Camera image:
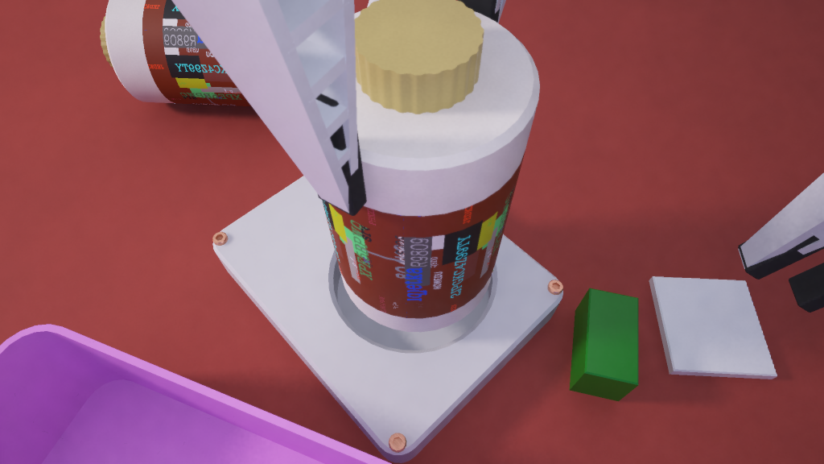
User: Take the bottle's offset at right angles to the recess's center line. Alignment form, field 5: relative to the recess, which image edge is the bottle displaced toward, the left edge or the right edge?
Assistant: Right edge
